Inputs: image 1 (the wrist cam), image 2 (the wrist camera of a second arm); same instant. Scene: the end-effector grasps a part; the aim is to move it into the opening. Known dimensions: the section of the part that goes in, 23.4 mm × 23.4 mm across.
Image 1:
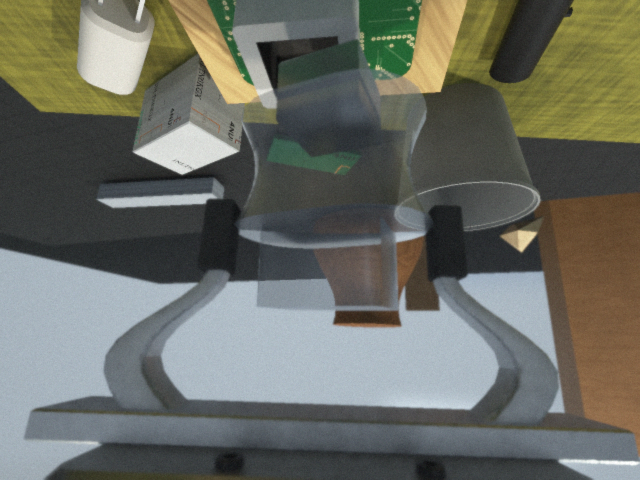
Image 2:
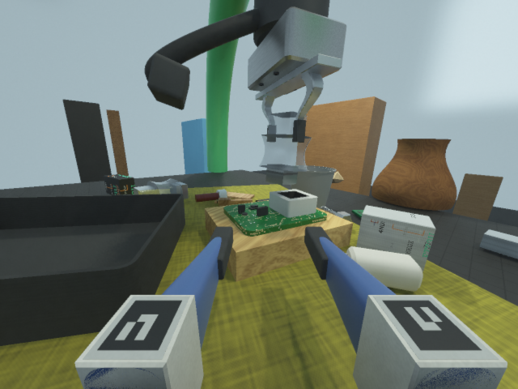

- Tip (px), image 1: (332, 76)
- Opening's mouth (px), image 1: (303, 70)
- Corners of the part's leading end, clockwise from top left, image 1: (281, 61), (356, 38), (377, 90), (313, 105)
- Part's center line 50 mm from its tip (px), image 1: (330, 238)
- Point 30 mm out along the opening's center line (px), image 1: (298, 149)
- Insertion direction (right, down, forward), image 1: [0.03, -0.96, 0.29]
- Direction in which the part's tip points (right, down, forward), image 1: [0.02, -0.97, 0.23]
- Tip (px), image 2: (280, 182)
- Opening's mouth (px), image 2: (292, 194)
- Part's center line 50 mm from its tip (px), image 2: (285, 134)
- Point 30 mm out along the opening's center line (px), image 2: (294, 166)
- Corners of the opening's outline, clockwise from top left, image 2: (276, 192), (294, 190), (310, 196), (290, 198)
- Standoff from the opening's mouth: 11 mm
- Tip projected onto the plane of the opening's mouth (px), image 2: (280, 192)
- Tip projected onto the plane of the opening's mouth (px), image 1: (333, 47)
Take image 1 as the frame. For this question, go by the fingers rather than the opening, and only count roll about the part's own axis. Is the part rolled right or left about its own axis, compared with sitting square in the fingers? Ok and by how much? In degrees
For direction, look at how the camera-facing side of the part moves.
Left, 23°
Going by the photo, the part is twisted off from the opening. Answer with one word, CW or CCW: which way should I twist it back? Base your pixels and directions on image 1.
CW
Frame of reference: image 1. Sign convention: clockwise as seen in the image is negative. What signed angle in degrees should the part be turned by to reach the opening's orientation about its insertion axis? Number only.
-16
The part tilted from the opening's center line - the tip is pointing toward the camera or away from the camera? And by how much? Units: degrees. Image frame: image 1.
Toward, 3°
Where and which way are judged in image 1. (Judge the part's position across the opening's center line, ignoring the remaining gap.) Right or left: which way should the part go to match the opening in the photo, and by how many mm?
Left, 9 mm
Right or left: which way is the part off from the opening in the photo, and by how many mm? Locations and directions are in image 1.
Right, 9 mm
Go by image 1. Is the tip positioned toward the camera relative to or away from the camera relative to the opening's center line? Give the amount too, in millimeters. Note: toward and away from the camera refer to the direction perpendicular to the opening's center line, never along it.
Toward, 10 mm
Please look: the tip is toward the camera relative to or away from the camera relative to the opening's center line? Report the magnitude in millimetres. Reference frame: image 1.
Toward, 10 mm
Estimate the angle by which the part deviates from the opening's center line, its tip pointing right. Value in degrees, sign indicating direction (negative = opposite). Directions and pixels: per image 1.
-1
